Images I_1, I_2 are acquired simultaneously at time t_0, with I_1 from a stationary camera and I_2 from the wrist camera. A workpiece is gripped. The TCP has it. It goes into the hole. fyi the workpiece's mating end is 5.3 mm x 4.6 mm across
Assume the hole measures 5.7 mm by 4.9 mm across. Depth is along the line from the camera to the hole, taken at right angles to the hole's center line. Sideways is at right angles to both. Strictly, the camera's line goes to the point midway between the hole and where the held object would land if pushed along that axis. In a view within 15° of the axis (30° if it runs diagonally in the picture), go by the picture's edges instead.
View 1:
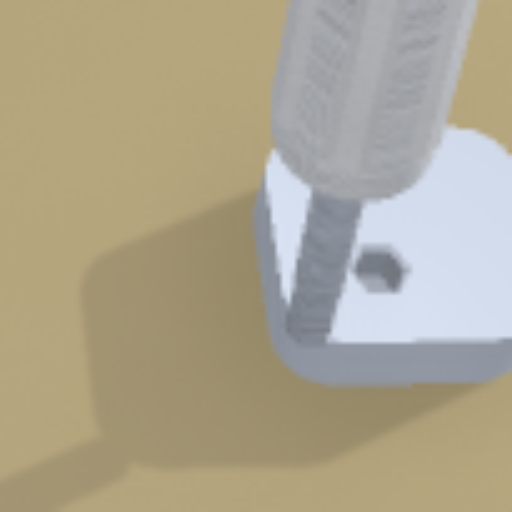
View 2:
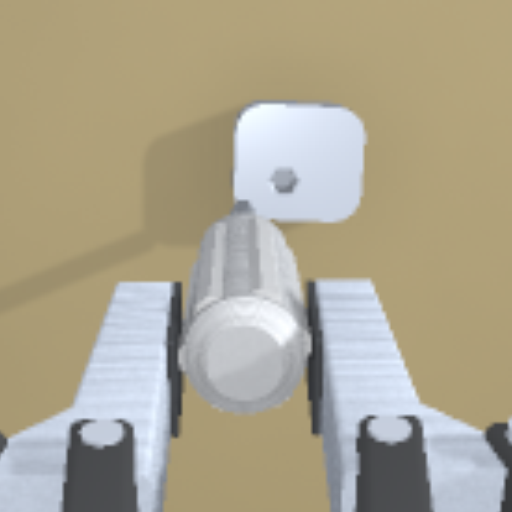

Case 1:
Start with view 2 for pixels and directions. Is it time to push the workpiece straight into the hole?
No. Swing the workpiece's back end 2° to the right, pivoting on its leading end. Roll it 3° clockwise, as seen from its back end. Shift the workpiece 9.1 mm to the right and 6.6 mm toward the top of the picture. Then slide it straight in.
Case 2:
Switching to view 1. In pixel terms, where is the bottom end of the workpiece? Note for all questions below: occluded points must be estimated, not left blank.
(308, 327)
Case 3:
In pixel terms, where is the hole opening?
(379, 268)
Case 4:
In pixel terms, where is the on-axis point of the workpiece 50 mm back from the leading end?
(361, 93)
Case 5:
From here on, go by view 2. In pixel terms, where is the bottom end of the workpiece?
(242, 211)
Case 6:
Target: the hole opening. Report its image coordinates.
(284, 181)
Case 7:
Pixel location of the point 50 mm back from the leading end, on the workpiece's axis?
(243, 265)
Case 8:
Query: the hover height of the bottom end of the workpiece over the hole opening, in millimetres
0.2 mm
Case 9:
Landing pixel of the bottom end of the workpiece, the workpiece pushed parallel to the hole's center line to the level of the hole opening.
(242, 210)
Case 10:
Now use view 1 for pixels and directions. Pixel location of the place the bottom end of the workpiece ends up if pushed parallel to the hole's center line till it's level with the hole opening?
(307, 328)
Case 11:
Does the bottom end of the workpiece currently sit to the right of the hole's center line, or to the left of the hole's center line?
Left
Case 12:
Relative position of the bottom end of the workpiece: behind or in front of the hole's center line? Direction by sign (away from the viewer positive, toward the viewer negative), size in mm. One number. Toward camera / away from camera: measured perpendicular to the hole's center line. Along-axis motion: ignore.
-10.0
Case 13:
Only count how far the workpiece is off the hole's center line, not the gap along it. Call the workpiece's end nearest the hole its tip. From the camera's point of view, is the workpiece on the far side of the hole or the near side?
The near side
